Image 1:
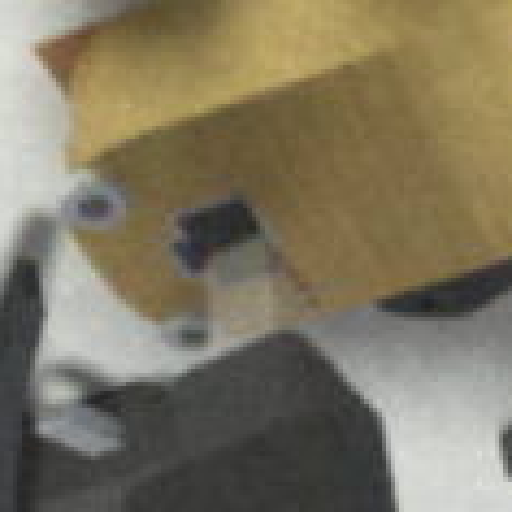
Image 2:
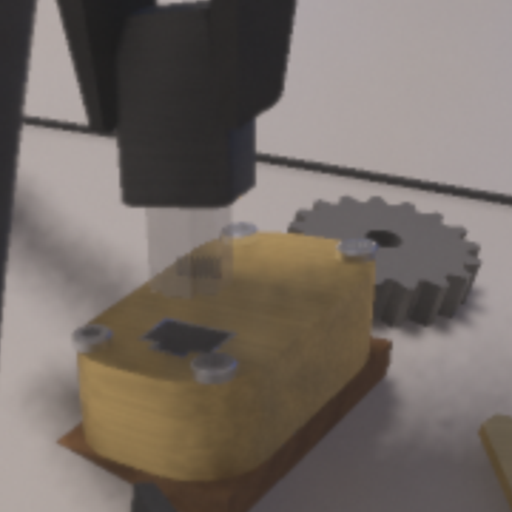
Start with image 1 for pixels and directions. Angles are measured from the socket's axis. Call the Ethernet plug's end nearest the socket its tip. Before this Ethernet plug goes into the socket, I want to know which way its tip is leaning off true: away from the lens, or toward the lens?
Away from the lens
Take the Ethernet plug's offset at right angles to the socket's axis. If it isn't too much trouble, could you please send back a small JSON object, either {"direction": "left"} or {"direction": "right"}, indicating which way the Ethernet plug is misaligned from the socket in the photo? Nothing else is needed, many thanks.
{"direction": "right"}
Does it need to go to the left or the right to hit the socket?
left
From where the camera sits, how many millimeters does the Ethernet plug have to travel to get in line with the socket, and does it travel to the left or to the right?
3 mm, to the left
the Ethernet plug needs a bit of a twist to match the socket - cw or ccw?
cw
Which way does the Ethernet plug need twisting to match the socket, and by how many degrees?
Clockwise, 8°
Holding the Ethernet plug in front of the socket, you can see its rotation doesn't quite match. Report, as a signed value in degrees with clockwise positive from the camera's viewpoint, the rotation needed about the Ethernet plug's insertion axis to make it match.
+8 degrees
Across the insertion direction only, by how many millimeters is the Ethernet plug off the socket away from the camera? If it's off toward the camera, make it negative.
-3 mm
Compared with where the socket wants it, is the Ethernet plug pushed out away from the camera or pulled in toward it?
Pulled in
